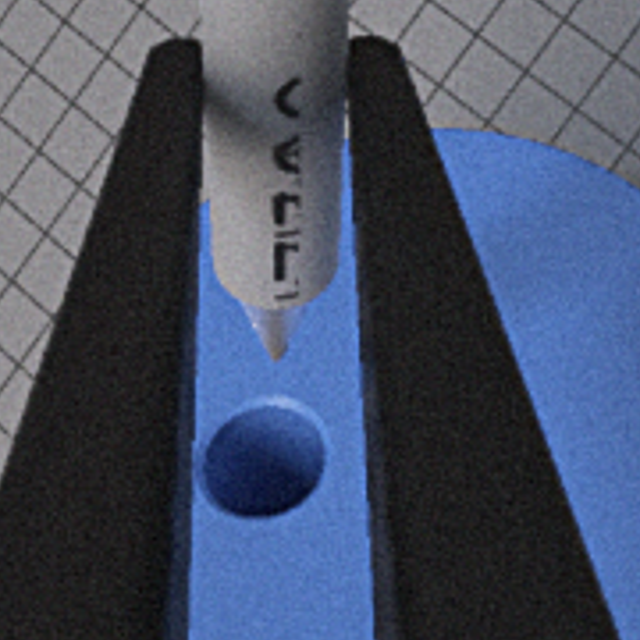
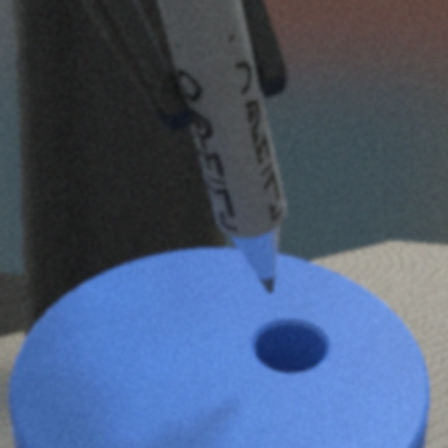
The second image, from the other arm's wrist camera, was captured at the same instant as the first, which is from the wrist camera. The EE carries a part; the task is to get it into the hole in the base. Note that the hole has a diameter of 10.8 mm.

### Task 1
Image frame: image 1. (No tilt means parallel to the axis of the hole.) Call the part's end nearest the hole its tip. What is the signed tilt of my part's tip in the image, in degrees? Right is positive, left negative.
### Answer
-10°

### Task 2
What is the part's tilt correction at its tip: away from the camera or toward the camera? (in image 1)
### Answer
The tip needs 4° toward the camera.

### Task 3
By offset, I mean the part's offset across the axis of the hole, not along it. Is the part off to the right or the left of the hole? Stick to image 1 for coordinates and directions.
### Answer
It's off to the right.

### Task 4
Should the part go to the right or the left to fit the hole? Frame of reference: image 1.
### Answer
It should go to the left.
